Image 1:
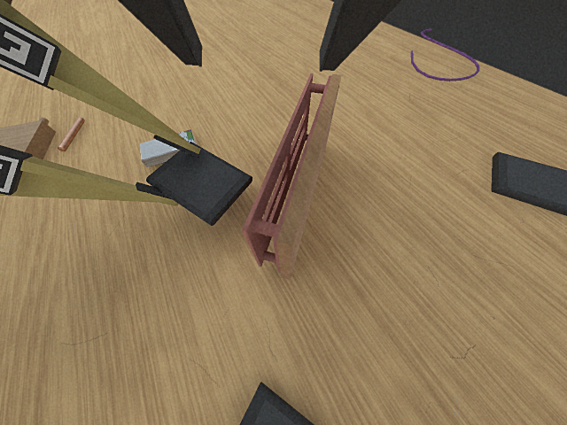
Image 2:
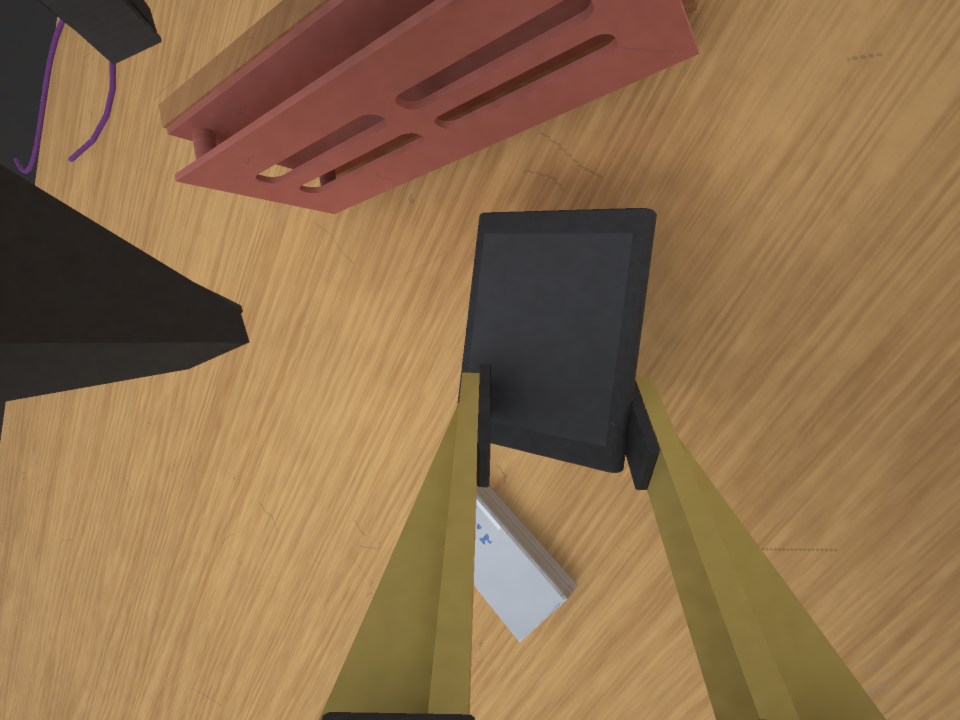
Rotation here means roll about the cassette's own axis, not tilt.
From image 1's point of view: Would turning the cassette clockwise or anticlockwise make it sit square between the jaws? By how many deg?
Anticlockwise, 31°
